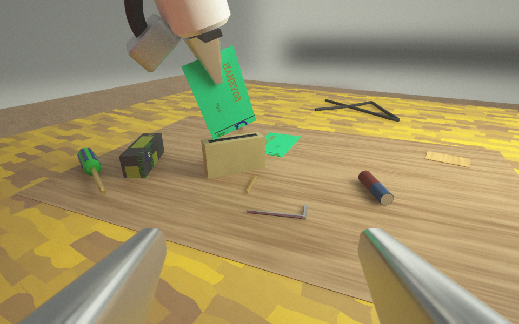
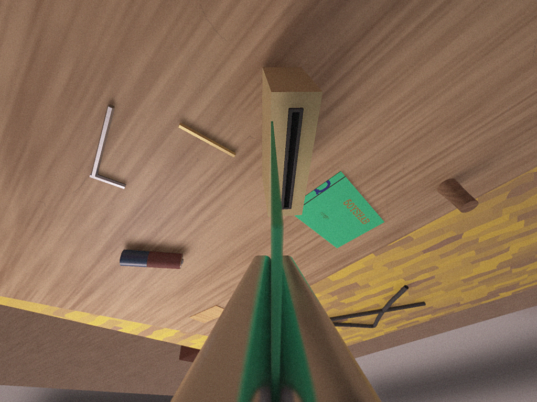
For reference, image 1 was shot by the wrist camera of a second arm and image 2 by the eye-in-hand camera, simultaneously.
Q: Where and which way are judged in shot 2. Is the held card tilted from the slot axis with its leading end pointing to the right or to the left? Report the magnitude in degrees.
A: Right, 2 degrees
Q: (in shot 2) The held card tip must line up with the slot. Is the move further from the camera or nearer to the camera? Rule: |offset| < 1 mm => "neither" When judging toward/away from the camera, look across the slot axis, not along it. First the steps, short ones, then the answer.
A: Shot 2: leading end at [271, 182], slot at [290, 167]
Shot 1: leading end at [235, 130], slot at [233, 137]
Let g be the gap along the axis, d the offset away from shot 2's camera, and s the offset to the right in shot 2
s ≈ -10.5 mm
In shot 2 it looks 3.8 mm out along the axis: 0.59 g + 0.81 d + 0.06 s = 3.8
In shot 1 it looks 8.2 mm out along the axis: 0.94 g + 0.18 d + 0.29 s = 8.2
Solving: g = 12.7 mm, d = -3.8 mm
=> Further
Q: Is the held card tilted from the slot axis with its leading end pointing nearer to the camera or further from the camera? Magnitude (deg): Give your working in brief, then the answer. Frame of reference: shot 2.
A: If it were straight, the held card would be seen about 38° from end-on
It's seen about 19° from end-on
Its tail end leans 38 - 19 = 19° nearer to the camera, so its leading end points further from the camera
=> Further, 19 degrees
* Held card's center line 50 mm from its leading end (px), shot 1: [220, 89]
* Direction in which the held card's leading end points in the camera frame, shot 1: [0.25, 0.76, 0.60]
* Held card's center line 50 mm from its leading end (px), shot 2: [272, 246]
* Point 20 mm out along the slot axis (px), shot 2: [298, 193]
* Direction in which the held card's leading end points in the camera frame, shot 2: [0.00, -0.42, 0.91]
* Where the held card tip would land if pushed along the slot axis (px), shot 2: [268, 167]
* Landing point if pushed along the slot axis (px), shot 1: [235, 140]
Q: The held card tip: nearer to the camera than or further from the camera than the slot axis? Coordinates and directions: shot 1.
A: Nearer
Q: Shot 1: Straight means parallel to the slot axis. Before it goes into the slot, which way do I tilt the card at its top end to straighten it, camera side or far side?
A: Far side
